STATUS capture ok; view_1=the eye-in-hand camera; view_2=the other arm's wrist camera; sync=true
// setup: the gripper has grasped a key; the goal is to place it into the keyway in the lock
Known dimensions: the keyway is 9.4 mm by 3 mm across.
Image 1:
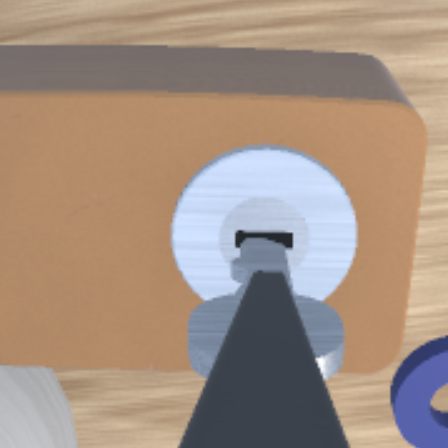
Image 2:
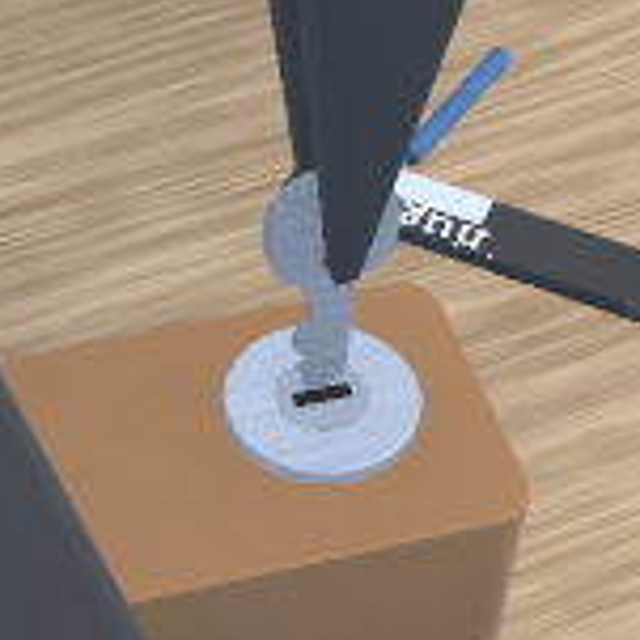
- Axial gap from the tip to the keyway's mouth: 2.9 mm
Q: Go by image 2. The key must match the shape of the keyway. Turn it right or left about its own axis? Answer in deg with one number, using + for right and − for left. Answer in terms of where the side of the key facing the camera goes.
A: -1
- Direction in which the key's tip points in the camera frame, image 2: [0.01, 0.66, 0.75]
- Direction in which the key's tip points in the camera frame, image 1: [-0.14, -0.41, 0.90]
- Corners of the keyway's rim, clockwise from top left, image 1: [235, 230], [293, 232], [292, 248], [235, 247]
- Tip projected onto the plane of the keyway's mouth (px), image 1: [255, 238]
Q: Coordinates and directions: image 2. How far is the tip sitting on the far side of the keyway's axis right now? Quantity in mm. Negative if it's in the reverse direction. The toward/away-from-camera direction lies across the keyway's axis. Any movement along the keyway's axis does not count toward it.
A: -0.4
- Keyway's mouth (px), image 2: [322, 394]
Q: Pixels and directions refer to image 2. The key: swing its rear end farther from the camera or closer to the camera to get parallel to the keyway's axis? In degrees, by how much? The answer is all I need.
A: Closer, 3°
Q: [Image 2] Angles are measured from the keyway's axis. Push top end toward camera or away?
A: toward
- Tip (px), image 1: [255, 245]
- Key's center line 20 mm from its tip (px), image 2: [324, 287]
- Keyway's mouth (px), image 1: [264, 239]
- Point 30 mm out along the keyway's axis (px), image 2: [335, 257]
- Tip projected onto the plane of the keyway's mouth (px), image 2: [312, 395]
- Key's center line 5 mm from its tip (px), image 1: [256, 257]
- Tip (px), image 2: [313, 383]
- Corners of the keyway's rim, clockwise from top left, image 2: [290, 394], [347, 382], [353, 395], [296, 407]
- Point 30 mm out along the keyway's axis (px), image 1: [267, 331]
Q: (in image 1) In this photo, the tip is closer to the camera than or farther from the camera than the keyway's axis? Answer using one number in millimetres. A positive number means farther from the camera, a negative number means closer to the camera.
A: -0.3
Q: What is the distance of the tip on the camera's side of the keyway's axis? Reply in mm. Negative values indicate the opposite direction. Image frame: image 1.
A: 0.3
